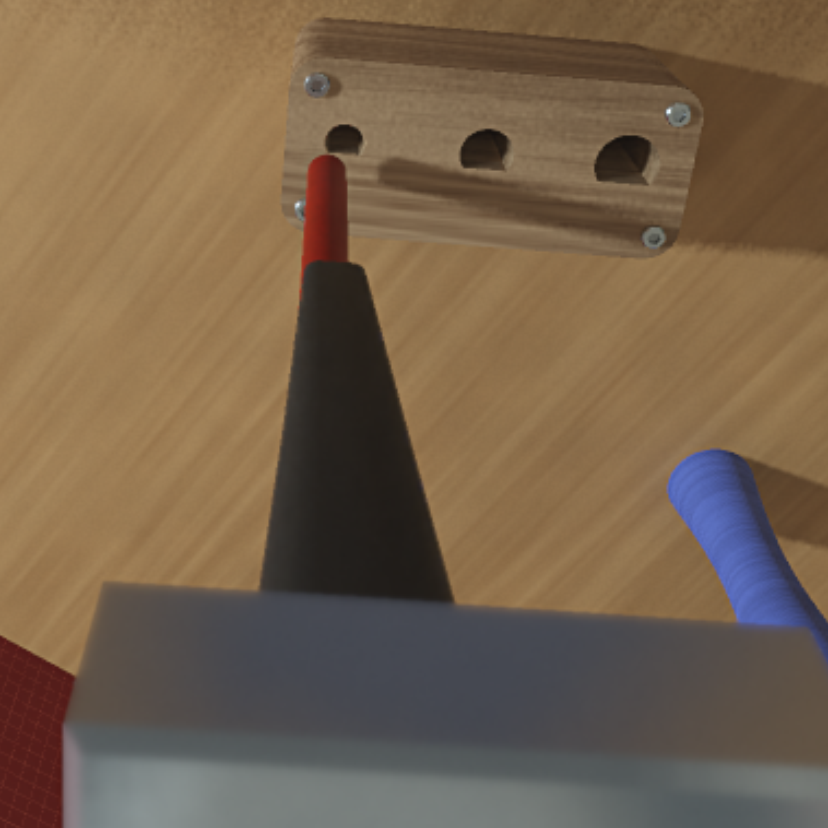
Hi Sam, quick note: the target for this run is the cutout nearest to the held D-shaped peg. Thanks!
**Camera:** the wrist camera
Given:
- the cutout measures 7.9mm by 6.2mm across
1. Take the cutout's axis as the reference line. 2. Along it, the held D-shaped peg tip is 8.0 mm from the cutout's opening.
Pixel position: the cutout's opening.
(344, 143)
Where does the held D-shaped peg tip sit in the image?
(327, 172)
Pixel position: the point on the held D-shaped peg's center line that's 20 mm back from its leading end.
(326, 214)
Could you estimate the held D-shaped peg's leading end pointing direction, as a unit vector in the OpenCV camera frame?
[0.00, -0.34, 0.94]
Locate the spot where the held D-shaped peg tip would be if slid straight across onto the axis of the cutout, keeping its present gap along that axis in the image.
(345, 157)
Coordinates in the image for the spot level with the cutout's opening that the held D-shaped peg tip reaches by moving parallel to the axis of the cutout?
(327, 158)
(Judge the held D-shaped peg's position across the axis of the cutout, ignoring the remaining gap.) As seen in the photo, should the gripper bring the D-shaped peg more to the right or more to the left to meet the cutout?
It should bring it more to the right.
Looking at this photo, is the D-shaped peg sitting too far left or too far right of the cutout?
It's sitting too far left.
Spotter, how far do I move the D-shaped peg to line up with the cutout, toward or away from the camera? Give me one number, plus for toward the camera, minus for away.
+3 mm
